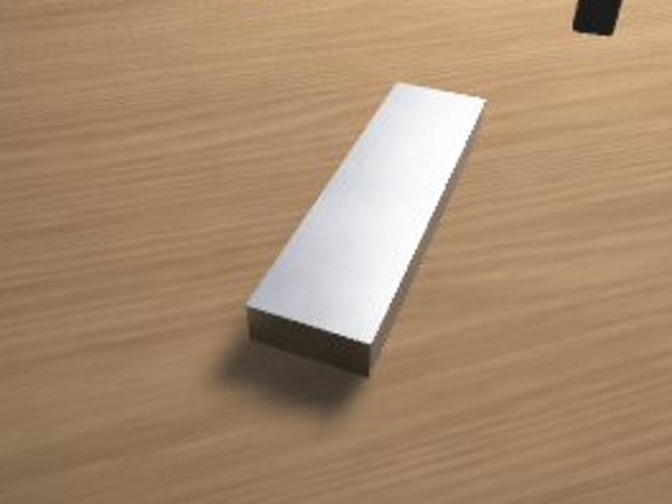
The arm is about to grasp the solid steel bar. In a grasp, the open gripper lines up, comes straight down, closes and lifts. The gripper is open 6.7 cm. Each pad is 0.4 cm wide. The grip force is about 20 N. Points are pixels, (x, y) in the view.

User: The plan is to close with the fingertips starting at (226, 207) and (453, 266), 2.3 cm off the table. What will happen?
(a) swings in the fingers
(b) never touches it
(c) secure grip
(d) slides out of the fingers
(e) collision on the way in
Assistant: b
